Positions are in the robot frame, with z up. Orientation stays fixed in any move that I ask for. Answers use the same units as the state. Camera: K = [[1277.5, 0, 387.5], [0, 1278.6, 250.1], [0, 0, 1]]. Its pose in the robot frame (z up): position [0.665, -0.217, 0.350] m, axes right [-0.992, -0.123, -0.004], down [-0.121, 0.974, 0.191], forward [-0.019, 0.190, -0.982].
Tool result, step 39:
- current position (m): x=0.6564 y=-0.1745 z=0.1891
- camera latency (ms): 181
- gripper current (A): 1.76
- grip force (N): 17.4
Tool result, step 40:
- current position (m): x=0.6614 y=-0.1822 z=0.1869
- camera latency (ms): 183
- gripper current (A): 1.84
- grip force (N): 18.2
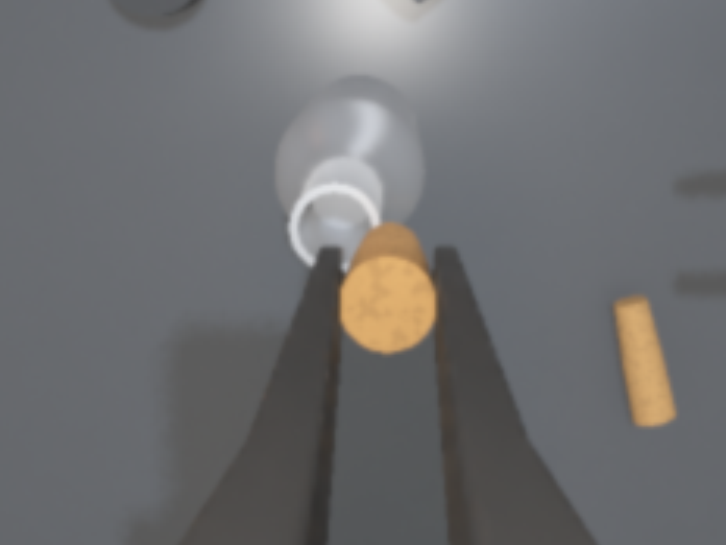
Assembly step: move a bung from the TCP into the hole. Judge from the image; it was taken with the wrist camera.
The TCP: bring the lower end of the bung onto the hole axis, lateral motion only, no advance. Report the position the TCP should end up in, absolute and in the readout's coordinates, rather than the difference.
x=0.6703 y=-0.1823 z=0.1869
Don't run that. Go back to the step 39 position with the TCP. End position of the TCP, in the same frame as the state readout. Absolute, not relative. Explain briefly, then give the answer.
Now at x=0.6614 y=-0.1822 z=0.1869
Move by x=-0.0050 y=0.0077 z=0.0022
x: 0.6614 - 0.0050 = 0.6564
y: -0.1822 + 0.0077 = -0.1745
z: 0.1869 + 0.0022 = 0.1891
So: x=0.6564 y=-0.1745 z=0.1891
